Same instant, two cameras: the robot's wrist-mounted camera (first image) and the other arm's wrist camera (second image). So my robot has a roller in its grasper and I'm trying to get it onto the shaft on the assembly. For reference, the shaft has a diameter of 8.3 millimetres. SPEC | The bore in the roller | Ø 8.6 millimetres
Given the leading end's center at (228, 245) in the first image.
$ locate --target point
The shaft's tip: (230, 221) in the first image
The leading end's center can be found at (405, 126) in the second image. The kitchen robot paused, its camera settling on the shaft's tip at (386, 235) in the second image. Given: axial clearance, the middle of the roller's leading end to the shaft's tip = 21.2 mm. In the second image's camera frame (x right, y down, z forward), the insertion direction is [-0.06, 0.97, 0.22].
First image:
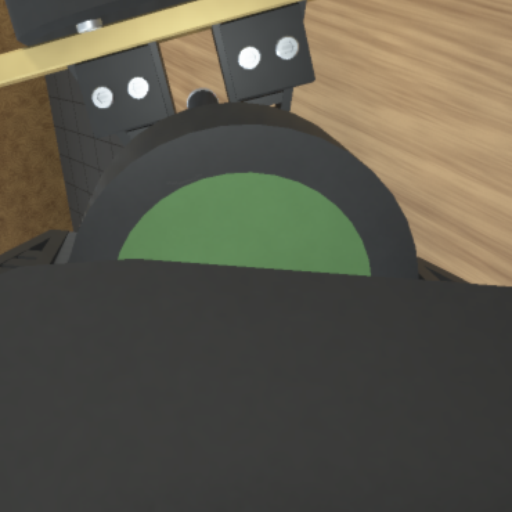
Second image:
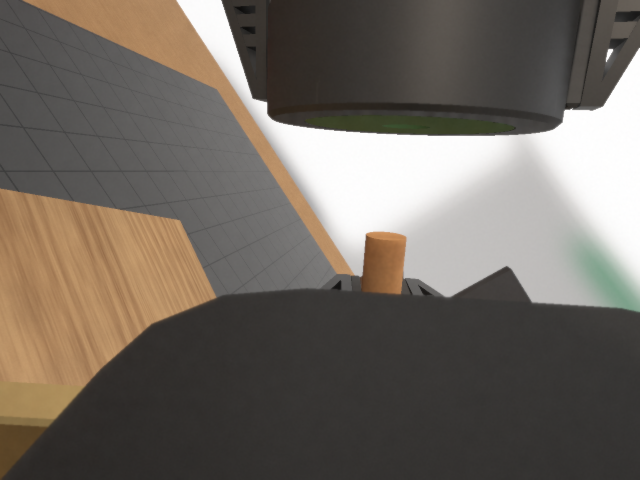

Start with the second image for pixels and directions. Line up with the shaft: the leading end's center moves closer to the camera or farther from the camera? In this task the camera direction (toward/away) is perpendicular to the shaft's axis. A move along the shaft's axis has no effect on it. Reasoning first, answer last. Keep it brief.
The second image: leading end at (405, 126), shaft at (386, 235)
The first image: leading end at (228, 245), shaft at (230, 221)
Let g be the gap along the axis, d the offset away from the second image's camera, and s the offset to the right in the second image
s ≈ 1.8 mm
In the second image it looks 20.0 mm out along the axis: 0.98 g + 0.2 d = 20.0
In the first image it looks 3.9 mm out along the axis: 0.37 g + 0.92 d - 0.13 s = 3.9
Solving: g = 21.2 mm, d = -4.0 mm
So: farther

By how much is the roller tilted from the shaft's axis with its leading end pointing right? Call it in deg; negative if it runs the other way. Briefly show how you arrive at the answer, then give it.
Leading end at (405, 126)
10 mm back along its center line: (410, 68)
If it were straight, that would be at (411, 67)
The difference has a component of 1.0 px left
At about 5.75 px/mm, that's 1.0 / 5.75 = 0.2 mm
Its back end leans asin(0.2 / 10) = 1° that way, so its leading end points right
So: +1

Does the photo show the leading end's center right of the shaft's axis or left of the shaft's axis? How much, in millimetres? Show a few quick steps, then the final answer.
Leading end at (405, 126), shaft at (386, 235)
Gap along the axis ≈ 21.2 mm
Pushed straight on, it lands at (394, 240)
Its miss has a component of 9.3 px right
Scale that way ≈ 5.1 px/mm
Offset = 9.3 / 5.1 = 1.8 mm
So: right, 1.8 mm

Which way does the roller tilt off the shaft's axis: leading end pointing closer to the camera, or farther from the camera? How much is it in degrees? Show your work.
Leading end at (405, 126)
10 mm back along its center line: (410, 68)
If it were straight, that would be at (411, 67)
The difference has a component of 0.2 px farther from the camera
At about 1.17 px/mm, that's 0.2 / 1.17 = 0.2 mm
Its back end leans asin(0.2 / 10) = 1° that way, so its leading end points closer to the camera
So: closer, 1 degree
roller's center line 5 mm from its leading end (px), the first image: (231, 258)
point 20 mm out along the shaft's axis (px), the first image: (240, 262)
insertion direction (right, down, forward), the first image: [0.04, -0.29, 0.96]
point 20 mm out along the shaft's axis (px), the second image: (395, 134)
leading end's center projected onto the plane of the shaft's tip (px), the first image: (220, 203)
